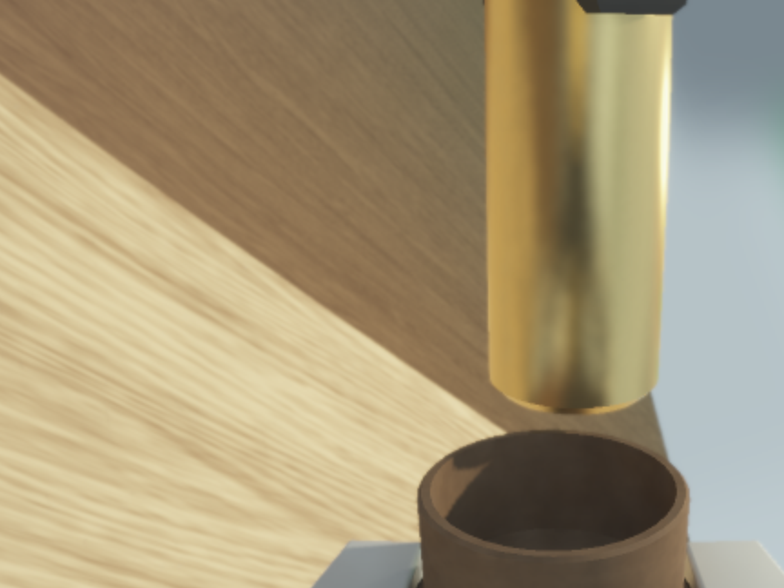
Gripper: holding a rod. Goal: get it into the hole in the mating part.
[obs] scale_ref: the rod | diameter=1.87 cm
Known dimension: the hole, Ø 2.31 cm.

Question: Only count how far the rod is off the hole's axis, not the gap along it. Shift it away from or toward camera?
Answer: Toward

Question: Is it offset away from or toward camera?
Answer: Away

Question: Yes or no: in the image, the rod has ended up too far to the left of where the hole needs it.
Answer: No

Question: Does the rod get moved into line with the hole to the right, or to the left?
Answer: left
